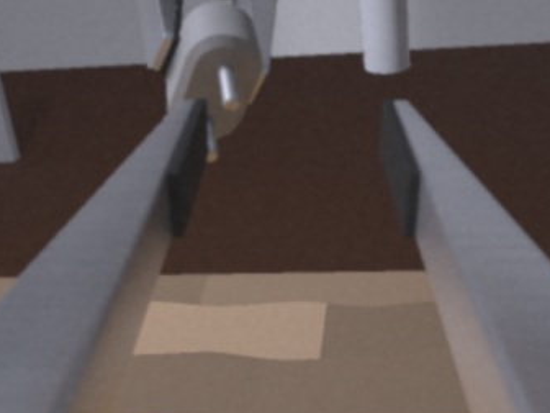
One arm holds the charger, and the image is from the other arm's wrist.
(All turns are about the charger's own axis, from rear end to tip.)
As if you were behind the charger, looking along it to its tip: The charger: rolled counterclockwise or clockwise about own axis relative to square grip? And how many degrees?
Clockwise, 6°

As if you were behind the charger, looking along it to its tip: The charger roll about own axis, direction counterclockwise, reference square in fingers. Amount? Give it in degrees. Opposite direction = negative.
-6

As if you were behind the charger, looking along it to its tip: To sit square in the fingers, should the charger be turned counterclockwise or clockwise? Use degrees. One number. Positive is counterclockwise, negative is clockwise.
+6

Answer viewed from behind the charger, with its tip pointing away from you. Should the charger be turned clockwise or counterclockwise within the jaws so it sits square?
Counterclockwise
